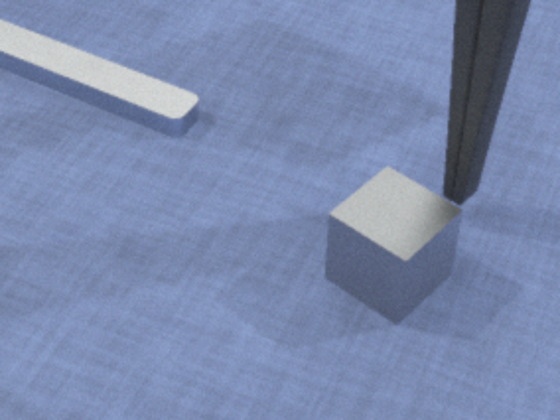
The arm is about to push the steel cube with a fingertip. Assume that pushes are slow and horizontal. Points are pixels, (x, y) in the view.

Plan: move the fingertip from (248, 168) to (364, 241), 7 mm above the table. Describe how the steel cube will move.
It slides along with almost no turn.
